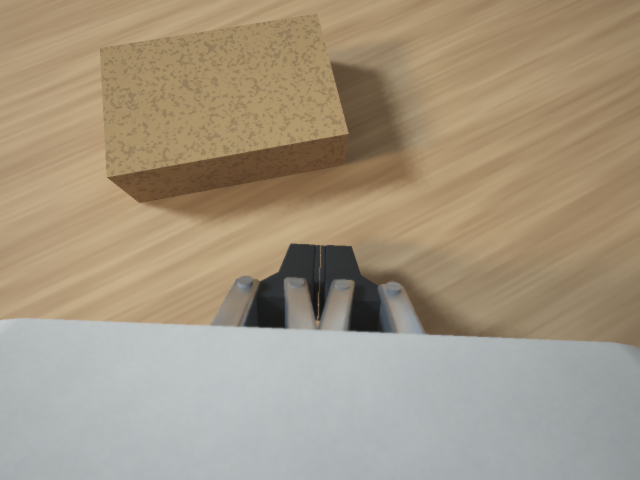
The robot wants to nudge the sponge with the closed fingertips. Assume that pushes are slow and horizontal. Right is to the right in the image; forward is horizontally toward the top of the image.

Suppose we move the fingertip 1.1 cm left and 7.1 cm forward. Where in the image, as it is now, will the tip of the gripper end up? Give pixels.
[295, 102]

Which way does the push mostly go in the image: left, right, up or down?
up

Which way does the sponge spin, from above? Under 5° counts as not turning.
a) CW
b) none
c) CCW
c
